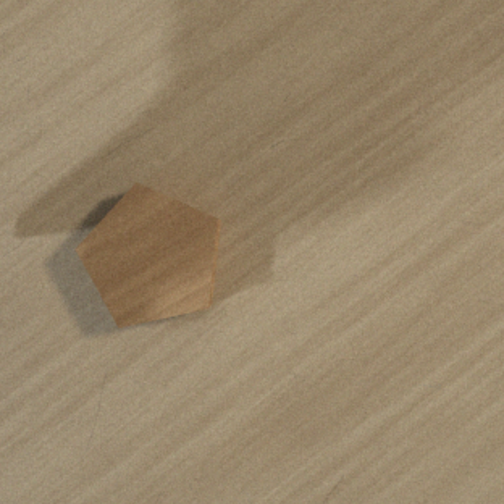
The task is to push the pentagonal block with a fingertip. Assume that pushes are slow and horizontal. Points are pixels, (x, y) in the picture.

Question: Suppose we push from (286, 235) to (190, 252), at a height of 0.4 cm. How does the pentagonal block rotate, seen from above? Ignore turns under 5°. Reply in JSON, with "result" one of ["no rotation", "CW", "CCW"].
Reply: {"result": "no rotation"}
